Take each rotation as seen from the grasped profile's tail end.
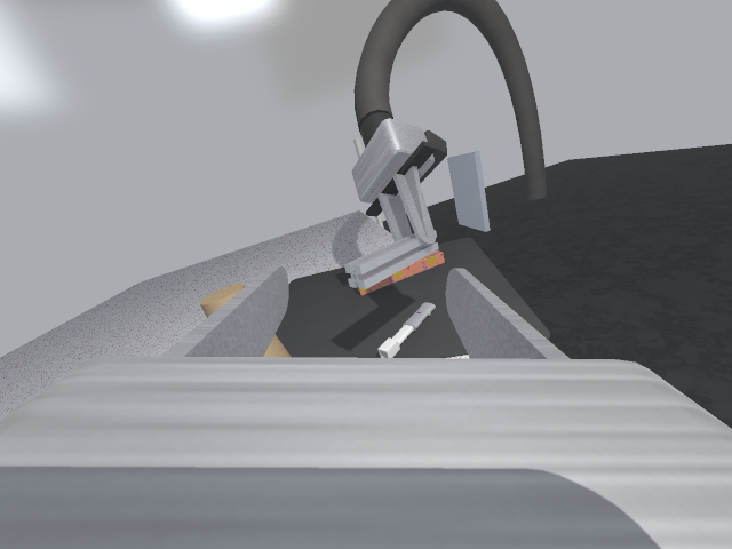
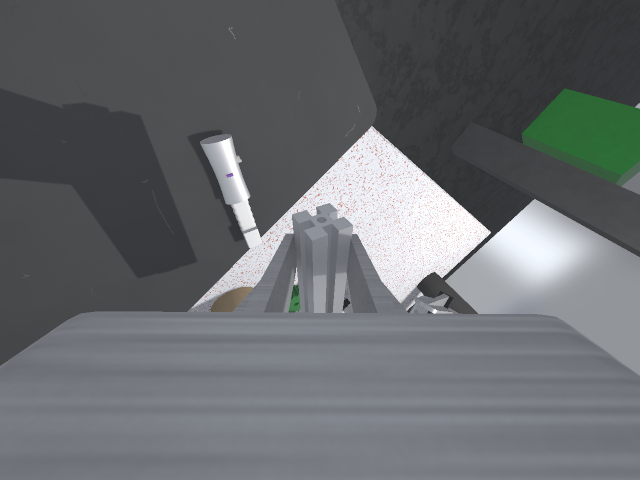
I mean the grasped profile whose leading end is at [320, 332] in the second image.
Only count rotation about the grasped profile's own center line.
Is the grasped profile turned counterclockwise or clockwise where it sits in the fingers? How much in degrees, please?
Counterclockwise, 29.7°

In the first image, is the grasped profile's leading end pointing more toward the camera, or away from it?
Toward

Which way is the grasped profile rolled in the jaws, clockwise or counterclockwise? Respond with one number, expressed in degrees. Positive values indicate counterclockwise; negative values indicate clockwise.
29.7
